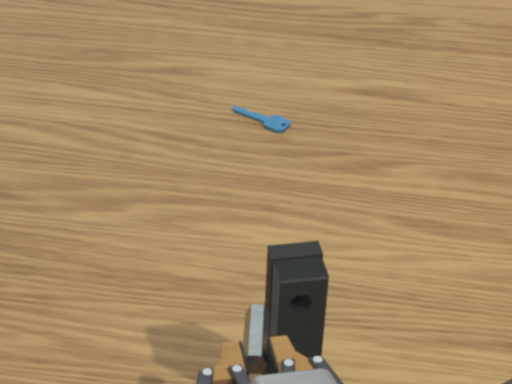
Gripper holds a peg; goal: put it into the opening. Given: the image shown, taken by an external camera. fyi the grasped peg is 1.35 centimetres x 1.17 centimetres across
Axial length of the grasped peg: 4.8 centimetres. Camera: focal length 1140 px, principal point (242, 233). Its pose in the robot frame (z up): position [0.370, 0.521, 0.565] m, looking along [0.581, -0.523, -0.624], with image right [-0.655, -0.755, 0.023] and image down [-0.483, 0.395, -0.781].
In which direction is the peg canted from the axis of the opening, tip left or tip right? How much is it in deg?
Right, 10.1 deg
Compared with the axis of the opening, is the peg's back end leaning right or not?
No
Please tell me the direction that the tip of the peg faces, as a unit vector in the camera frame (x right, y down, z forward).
[0.04, -0.49, 0.87]
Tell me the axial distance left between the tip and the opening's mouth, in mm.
3.2 mm
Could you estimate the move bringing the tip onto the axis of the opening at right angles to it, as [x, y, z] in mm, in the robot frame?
[-12.8, -21.6, 0.9]
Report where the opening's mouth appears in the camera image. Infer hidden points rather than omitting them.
(300, 303)
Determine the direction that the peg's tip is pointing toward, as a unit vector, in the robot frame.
[0.71, -0.68, -0.16]
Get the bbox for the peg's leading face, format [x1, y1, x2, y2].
[245, 304, 268, 322]
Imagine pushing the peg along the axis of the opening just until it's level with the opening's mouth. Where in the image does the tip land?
(256, 309)
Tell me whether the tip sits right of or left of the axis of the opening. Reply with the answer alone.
Left
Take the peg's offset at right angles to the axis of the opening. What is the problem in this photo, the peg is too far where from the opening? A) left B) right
A
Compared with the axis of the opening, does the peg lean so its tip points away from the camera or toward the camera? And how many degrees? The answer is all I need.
Away, 12.4 deg
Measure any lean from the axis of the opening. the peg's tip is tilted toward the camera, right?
no
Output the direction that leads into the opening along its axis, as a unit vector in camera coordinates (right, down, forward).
[-0.18, -0.62, 0.77]
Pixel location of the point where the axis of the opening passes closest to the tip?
(301, 307)
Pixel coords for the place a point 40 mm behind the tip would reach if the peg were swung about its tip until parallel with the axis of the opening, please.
(271, 364)
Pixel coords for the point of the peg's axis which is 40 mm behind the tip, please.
(255, 355)
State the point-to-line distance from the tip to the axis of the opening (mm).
25.1 mm
